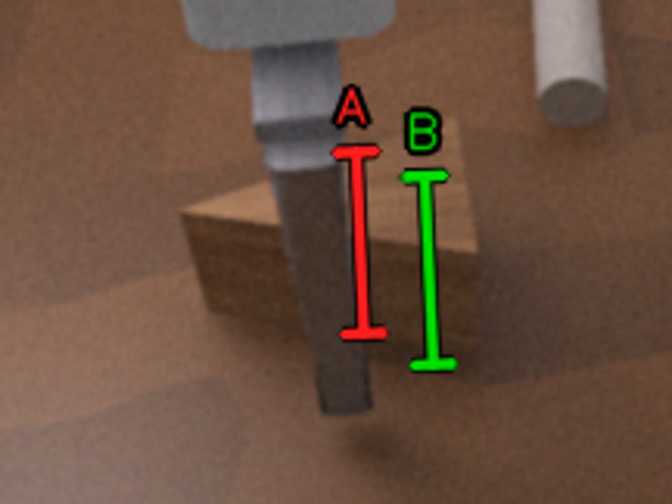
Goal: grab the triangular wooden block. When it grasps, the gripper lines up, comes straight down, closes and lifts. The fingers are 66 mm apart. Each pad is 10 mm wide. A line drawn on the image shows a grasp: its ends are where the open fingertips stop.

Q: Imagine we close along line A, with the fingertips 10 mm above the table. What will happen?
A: It's held firmly, and lifts cleanly.
